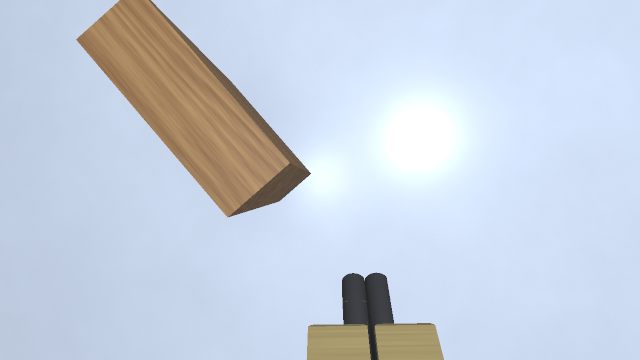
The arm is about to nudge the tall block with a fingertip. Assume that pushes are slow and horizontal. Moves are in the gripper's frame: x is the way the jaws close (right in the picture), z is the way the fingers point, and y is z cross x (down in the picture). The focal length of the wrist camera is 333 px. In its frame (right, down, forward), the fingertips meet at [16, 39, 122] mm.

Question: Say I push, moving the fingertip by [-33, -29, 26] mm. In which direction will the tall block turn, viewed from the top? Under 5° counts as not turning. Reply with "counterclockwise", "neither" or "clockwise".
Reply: neither

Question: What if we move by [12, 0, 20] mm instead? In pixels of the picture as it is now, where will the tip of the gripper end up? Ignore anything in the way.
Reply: [387, 242]

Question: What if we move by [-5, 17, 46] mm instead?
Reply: [344, 224]

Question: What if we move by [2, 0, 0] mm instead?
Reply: [369, 286]

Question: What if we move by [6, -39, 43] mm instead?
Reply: [374, 132]

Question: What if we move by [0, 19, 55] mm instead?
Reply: [353, 214]

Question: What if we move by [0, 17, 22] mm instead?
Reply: [357, 263]
